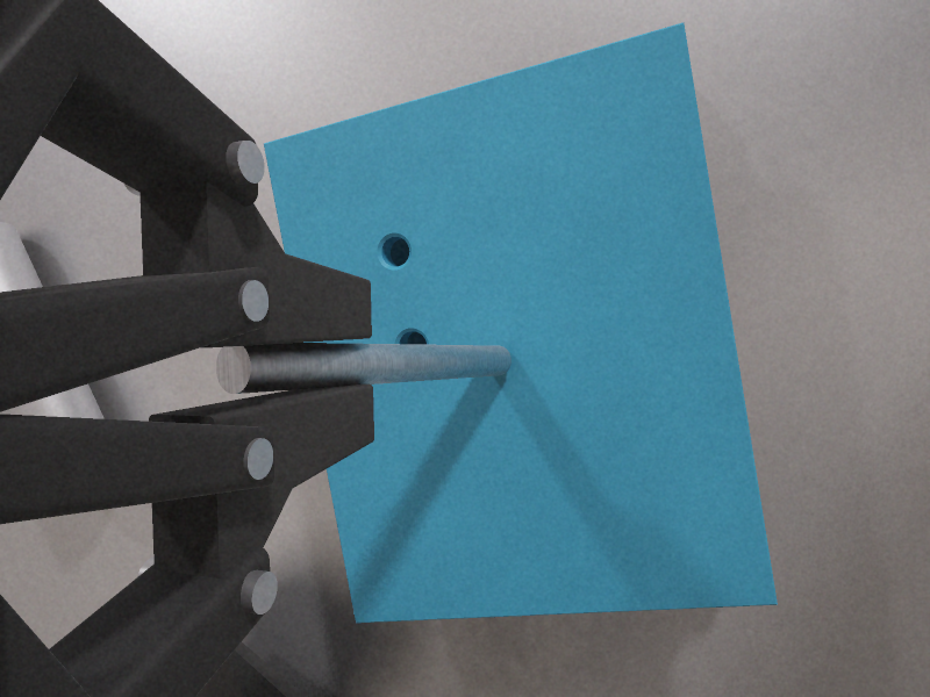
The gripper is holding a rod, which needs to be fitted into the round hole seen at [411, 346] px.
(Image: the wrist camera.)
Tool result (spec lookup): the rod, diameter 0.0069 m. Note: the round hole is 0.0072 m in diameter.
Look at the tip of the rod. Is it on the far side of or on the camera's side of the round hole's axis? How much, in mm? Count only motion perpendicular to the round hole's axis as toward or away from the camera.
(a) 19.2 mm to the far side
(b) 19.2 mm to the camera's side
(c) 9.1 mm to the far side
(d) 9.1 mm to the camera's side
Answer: b

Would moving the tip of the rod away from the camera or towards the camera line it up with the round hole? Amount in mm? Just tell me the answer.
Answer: 19.2 mm away

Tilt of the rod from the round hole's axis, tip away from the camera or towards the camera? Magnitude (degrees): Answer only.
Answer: 14° towards

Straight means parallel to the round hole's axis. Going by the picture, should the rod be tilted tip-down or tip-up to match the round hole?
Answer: tip-up

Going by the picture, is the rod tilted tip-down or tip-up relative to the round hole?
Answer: tip-down

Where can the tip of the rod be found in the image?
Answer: [498, 360]

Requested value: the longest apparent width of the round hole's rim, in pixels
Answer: 30

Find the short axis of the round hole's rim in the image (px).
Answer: 28

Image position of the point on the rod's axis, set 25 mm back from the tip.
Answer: [437, 362]

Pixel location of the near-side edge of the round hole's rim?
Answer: [424, 341]

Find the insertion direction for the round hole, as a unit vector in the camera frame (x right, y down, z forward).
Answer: [0.26, -0.09, 0.96]

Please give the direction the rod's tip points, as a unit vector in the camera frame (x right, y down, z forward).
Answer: [0.52, 0.00, 0.85]

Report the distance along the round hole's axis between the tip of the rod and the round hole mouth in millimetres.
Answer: 1.1 mm

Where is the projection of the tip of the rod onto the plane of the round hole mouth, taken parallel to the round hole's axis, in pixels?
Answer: [499, 360]

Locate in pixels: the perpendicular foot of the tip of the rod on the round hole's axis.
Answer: [410, 346]
